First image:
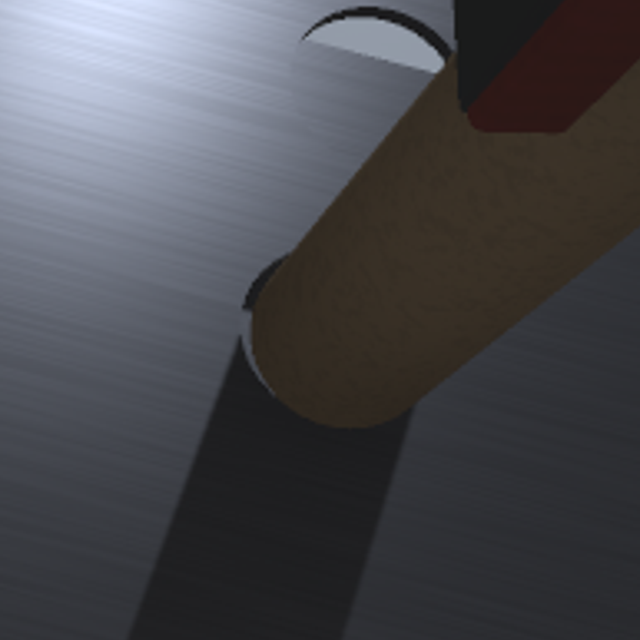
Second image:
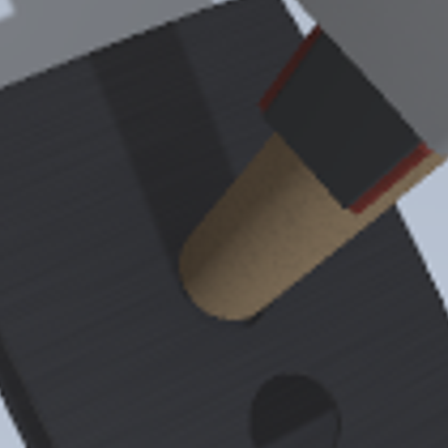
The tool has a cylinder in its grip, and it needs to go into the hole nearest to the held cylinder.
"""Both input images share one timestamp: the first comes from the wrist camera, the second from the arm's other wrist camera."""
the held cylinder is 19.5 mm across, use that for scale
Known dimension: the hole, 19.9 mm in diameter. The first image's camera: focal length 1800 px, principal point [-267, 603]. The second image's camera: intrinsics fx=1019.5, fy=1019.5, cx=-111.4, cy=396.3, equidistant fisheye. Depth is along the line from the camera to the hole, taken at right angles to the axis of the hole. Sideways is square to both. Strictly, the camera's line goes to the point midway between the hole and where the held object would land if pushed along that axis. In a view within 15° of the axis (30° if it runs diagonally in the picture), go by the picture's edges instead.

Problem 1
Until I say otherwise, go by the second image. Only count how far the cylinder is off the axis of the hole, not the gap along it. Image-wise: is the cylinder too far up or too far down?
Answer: Too far up

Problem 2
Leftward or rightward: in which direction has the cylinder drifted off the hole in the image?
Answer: Leftward

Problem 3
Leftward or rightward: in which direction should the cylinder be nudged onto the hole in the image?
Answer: Rightward

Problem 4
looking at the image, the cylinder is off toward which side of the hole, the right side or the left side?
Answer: the left side

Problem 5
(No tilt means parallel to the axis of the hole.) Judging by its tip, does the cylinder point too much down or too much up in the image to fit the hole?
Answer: down
